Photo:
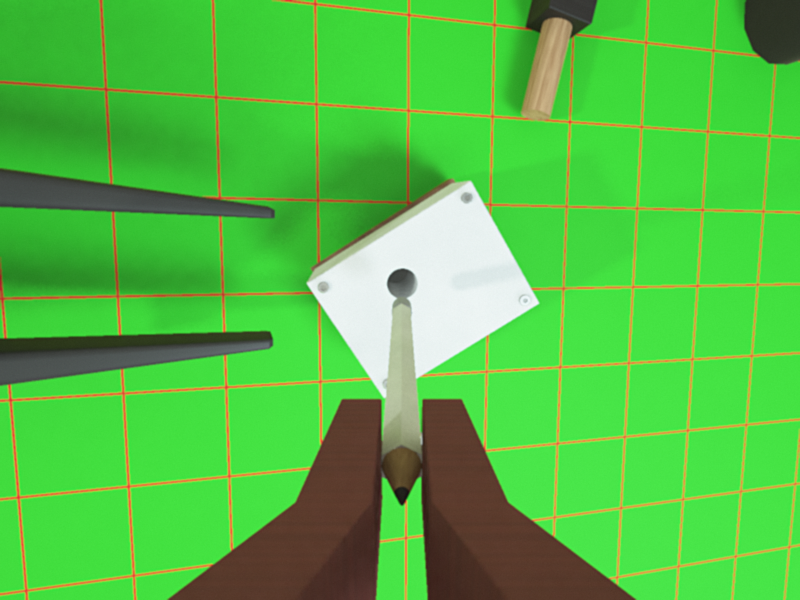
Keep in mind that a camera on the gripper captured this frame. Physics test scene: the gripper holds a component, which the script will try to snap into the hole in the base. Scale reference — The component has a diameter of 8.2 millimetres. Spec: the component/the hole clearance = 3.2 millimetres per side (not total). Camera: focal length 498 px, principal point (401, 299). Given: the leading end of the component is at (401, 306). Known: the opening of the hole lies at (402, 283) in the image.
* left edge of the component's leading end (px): (394, 305)
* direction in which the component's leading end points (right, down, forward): [0.00, -0.21, 0.98]
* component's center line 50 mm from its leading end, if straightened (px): (415, 339)
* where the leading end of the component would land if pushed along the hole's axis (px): (397, 295)
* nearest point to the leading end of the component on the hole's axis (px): (407, 293)
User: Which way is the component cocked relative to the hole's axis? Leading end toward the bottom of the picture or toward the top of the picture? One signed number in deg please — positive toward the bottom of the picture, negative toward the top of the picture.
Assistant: -1
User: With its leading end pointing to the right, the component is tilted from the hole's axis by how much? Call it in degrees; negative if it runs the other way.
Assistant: 5
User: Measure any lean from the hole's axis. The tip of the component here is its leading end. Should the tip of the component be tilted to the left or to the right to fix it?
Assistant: The tip should be tilted to the left.
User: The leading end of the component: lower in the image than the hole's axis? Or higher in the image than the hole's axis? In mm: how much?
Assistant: lower, 5.3 mm
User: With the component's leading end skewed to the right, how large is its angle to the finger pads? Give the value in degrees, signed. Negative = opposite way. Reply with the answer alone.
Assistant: 0
